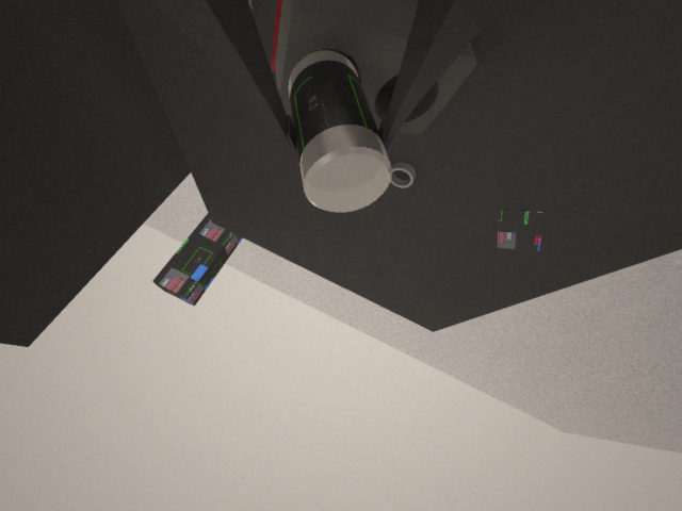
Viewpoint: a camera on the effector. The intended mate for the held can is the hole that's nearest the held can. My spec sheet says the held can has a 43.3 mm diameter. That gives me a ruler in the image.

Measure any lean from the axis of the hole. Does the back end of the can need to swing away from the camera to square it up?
Yes

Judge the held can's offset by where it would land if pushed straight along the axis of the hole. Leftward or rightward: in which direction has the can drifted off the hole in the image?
Leftward

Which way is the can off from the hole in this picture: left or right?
left

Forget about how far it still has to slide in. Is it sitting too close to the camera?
Yes

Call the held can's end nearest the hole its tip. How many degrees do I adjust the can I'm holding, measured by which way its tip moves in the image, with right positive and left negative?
4°
